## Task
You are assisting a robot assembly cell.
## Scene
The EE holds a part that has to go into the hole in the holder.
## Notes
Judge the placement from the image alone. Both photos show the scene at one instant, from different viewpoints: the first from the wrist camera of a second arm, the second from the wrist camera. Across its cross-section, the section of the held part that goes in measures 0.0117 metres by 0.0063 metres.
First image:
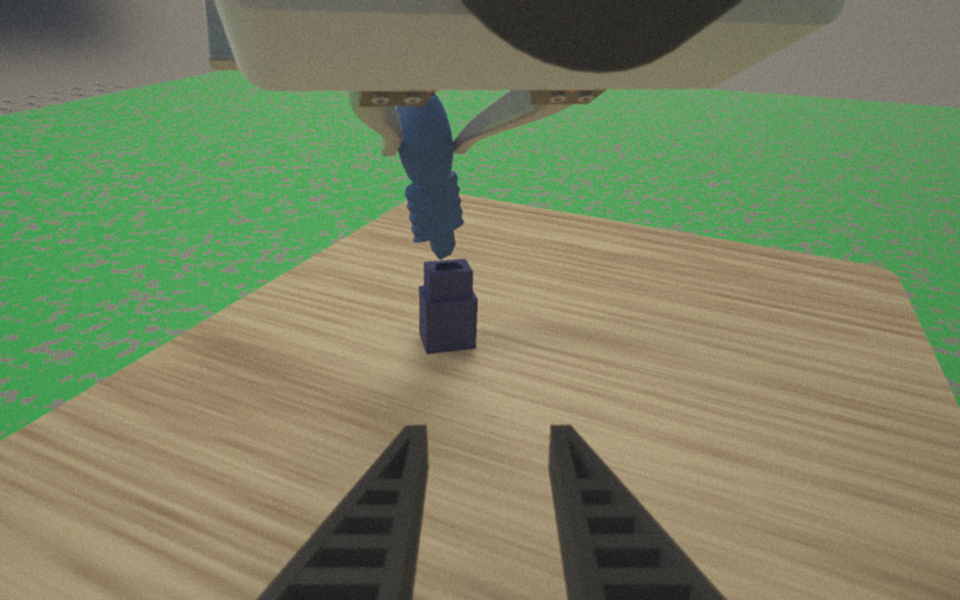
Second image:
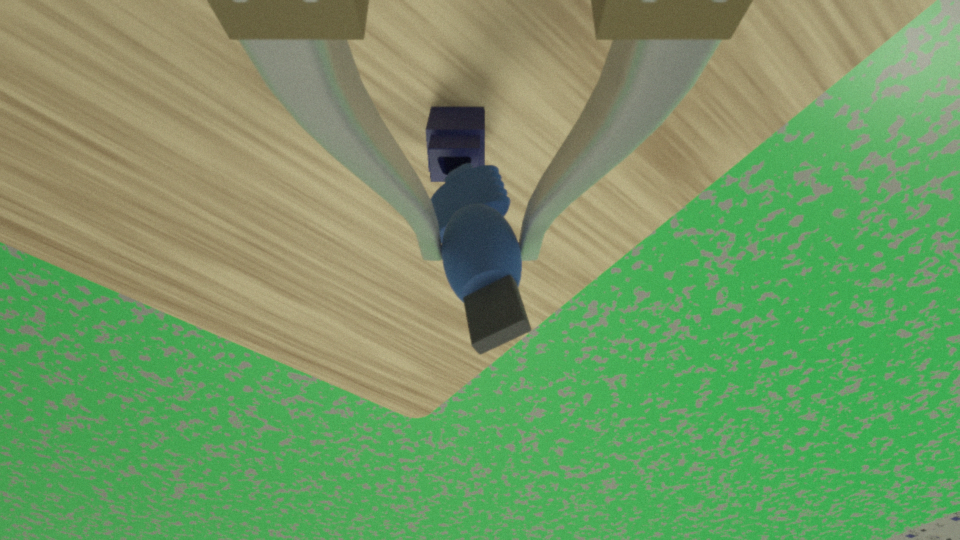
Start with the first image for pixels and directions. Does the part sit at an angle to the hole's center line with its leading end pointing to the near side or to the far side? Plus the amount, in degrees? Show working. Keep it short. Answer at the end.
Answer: If it were straight, the part would be seen about 66° from end-on
It's seen about 66° from end-on
Its back end leans 66 - 66 = 0°
So: 0 degrees

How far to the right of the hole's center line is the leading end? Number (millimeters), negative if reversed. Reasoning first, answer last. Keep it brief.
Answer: Leading end at (443,256), hole at (448,266)
Gap along the axis ≈ 4.8 mm
Pushed straight in, it lands at (443,266)
Its miss has a component of 4.9 px left
Scale that way ≈ 2.27 px/mm
Offset = 4.9 / 2.27 = 2.2 mm
So: -2.2

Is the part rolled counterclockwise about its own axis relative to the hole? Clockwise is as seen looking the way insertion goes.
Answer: yes

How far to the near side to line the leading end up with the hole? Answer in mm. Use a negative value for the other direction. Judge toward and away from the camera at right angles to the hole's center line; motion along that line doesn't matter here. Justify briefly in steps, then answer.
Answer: The first image: leading end at (443,256), hole at (448,266)
The second image: leading end at (459,171), hole at (454,165)
Let g be the gap along the axis, d the offset away from the first image's camera, and s the offset to the right in the first image
s ≈ -2.1 mm
In the first image it looks 4.1 mm out along the axis: 0.91 g + 0.42 d = 4.1
In the second image it looks 1.8 mm out along the axis: 0.44 g + 0.89 d - 0.09 s = 1.8
Solving: g = 4.8 mm, d = -0.5 mm
So: -0.5

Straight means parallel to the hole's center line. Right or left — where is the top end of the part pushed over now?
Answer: It is pushed over to the left.

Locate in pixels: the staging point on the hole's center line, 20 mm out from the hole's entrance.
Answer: (448,223)

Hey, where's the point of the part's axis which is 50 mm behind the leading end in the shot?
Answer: (425,142)

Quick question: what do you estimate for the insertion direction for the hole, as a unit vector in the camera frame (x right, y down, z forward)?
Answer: [-0.04, 0.88, 0.48]

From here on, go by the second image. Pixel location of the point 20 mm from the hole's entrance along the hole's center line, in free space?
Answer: (452,191)

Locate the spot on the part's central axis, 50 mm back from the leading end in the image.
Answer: (480,252)

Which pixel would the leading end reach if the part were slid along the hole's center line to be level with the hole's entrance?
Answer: (460,165)

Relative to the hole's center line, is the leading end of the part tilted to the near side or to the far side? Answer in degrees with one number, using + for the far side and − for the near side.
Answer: -1
